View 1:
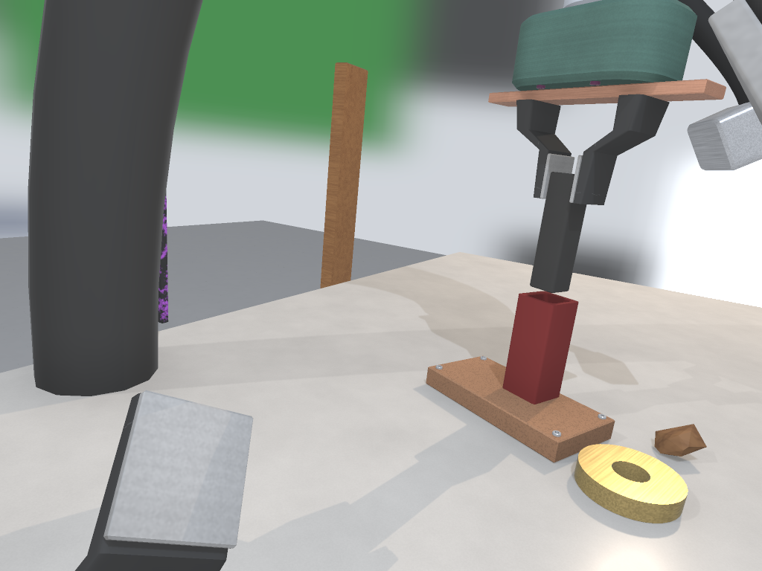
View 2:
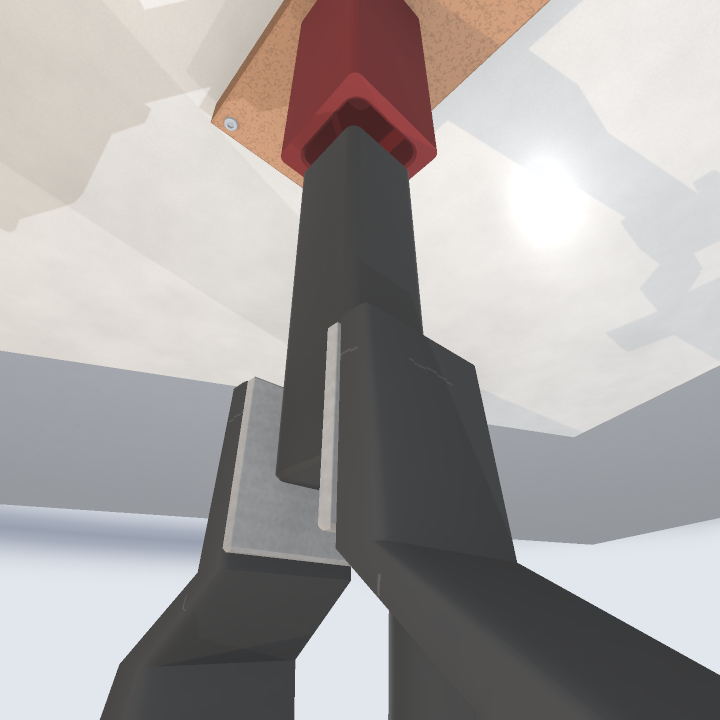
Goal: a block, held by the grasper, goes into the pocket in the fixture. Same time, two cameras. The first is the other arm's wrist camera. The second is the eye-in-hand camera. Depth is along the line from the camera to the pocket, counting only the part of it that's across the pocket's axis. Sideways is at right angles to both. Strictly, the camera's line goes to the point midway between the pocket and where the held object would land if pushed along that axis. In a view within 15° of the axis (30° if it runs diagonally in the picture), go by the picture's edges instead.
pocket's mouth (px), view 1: (548, 297)
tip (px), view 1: (548, 288)
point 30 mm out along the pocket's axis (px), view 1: (557, 250)
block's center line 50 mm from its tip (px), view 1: (564, 207)
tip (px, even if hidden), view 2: (356, 173)
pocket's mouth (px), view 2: (358, 155)
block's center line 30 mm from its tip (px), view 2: (355, 273)
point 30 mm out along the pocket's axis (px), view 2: (357, 249)
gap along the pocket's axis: 6 mm
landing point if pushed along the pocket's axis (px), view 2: (356, 158)
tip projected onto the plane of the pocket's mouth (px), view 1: (547, 297)
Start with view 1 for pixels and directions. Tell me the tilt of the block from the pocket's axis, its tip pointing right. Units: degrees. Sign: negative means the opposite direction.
-0.4
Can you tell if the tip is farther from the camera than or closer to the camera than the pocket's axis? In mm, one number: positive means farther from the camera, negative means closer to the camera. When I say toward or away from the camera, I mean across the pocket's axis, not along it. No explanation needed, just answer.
0
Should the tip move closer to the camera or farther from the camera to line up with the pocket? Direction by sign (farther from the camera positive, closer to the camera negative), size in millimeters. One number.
0
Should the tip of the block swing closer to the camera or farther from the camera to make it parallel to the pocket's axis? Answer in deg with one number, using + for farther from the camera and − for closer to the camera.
-0.5
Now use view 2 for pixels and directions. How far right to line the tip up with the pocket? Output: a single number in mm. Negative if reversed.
1
